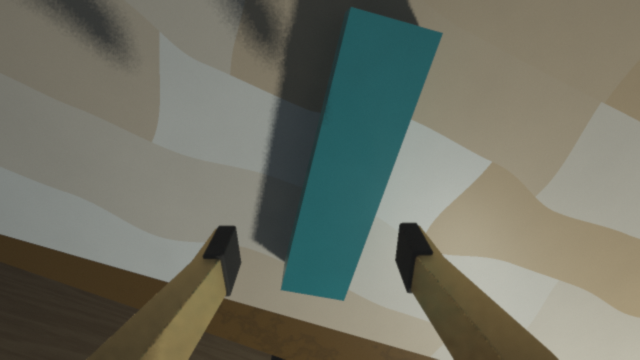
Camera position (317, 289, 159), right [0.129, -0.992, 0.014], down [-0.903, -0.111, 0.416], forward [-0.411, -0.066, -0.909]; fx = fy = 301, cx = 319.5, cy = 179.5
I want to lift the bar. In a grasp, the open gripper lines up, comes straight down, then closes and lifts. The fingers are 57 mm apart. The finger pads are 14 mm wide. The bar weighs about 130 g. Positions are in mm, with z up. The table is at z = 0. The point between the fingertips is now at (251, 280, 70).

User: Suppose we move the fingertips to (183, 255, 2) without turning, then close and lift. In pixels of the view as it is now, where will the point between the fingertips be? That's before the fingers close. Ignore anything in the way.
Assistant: (340, 269)

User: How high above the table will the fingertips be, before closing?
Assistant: 2 mm

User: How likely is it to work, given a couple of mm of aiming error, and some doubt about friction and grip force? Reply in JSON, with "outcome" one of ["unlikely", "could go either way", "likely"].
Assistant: {"outcome": "unlikely"}

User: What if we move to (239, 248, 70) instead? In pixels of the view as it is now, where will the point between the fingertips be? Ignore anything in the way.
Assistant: (395, 278)

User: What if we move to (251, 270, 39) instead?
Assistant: (337, 204)
